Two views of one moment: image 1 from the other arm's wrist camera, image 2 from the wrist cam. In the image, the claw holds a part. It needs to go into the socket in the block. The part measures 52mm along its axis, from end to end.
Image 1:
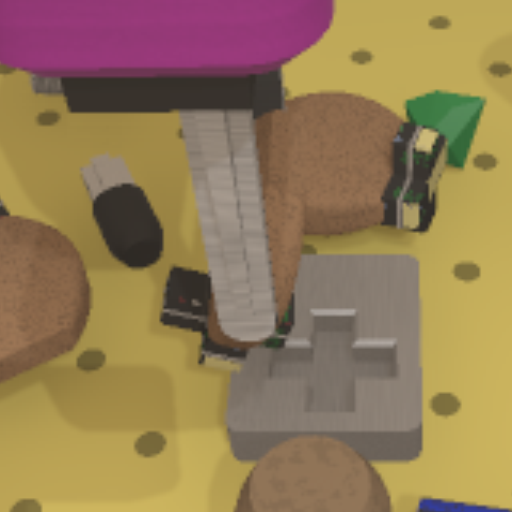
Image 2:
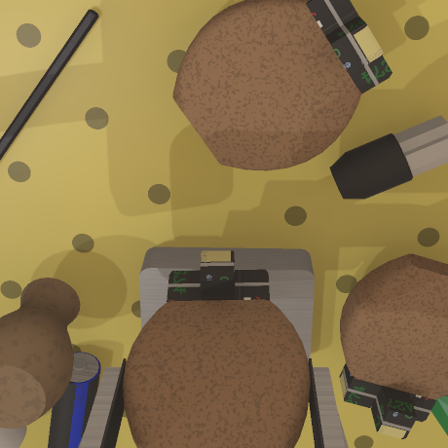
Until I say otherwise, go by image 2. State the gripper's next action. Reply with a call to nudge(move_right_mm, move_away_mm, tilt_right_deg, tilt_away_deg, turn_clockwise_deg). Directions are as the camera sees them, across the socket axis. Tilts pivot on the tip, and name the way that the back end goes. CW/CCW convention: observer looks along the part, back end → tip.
nudge(-2.9, 24.8, -2, -21, 2)
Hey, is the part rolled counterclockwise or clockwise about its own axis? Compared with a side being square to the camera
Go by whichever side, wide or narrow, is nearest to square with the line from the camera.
Counterclockwise
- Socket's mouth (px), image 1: (331, 359)
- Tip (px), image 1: (222, 322)
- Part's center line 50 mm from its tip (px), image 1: (284, 160)
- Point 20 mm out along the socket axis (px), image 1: (326, 299)
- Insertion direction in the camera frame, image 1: [0.01, 0.64, 0.77]
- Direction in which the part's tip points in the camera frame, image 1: [-0.35, 0.61, 0.71]
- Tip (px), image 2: (219, 278)
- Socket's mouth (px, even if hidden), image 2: (205, 330)
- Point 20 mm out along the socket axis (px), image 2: (201, 378)
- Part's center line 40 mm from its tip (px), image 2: (216, 423)
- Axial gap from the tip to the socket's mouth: 7.7 mm
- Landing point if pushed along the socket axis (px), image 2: (220, 263)
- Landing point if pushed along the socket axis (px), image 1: (226, 344)
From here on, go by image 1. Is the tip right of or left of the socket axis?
Left
